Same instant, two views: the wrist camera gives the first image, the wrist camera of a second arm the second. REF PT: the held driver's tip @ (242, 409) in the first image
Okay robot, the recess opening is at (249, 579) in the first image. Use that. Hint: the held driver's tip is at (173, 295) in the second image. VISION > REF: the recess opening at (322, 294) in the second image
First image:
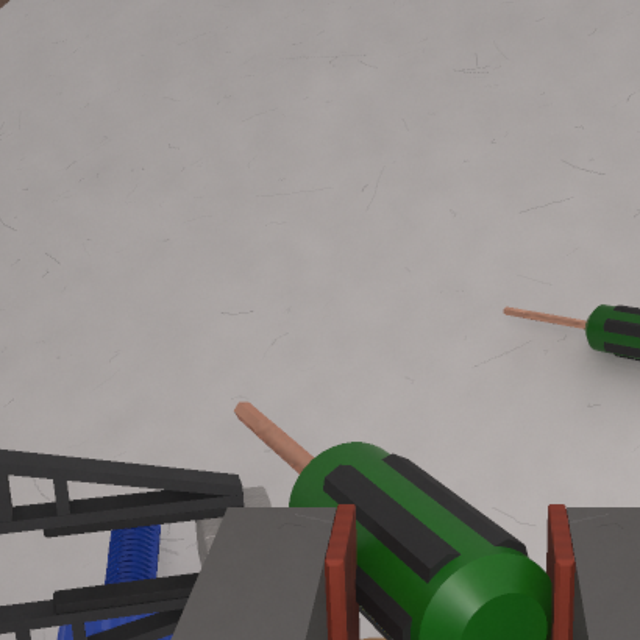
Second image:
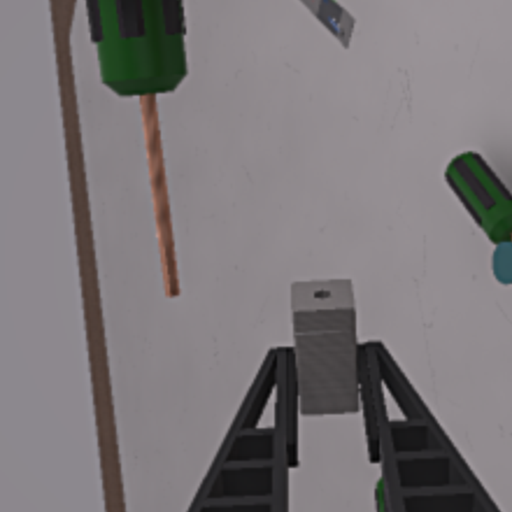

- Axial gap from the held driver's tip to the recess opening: 1 mm
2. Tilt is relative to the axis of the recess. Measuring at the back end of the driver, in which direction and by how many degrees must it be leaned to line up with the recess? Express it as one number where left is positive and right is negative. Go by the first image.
+11°
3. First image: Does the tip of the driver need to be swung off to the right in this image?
Yes.
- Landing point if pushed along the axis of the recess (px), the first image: (241, 406)
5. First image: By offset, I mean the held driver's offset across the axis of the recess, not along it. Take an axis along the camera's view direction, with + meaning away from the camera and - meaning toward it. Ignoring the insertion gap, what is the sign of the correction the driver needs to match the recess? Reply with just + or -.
+
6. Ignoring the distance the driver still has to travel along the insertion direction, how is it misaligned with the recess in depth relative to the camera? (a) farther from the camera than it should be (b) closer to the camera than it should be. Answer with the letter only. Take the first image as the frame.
b
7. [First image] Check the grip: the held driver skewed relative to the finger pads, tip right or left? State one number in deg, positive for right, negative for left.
-27
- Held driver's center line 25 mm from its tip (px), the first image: (301, 460)
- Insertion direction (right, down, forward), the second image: [0.08, 0.91, 0.41]
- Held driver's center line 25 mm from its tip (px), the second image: (156, 169)
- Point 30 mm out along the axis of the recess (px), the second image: (313, 146)
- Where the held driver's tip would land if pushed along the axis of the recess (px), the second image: (174, 302)
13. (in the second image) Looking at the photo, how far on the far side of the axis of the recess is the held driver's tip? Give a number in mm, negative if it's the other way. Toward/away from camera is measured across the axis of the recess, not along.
3
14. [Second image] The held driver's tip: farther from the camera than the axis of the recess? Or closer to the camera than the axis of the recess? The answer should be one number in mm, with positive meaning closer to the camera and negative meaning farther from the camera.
-3
